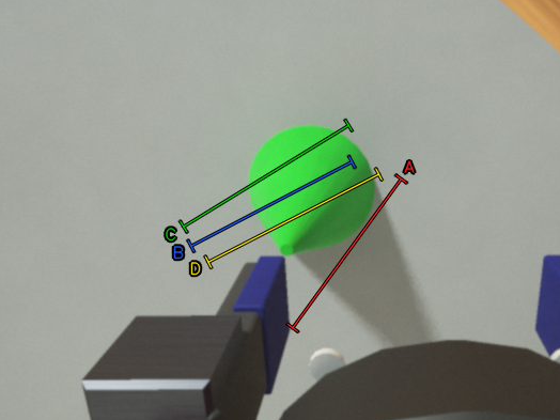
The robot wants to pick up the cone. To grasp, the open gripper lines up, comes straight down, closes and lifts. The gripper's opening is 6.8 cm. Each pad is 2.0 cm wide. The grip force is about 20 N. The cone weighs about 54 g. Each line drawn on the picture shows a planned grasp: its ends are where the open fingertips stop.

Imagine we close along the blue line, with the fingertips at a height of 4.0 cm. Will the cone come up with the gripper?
Yes
